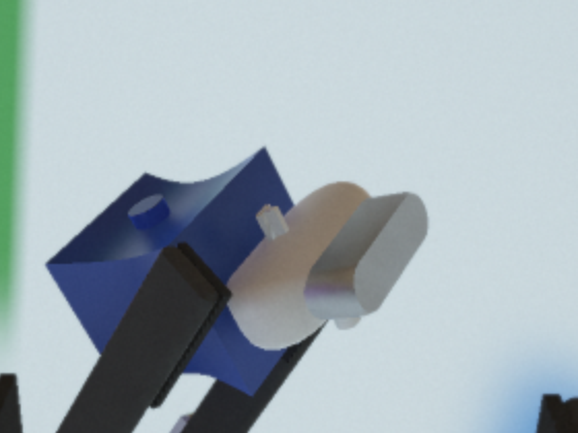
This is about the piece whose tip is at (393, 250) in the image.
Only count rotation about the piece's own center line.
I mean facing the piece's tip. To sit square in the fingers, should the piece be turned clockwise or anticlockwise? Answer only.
clockwise
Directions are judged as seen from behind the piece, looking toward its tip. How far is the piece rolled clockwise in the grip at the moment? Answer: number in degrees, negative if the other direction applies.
28
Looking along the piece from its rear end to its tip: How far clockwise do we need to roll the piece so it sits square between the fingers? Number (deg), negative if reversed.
-28
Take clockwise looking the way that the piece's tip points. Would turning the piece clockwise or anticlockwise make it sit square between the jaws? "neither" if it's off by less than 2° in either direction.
anticlockwise
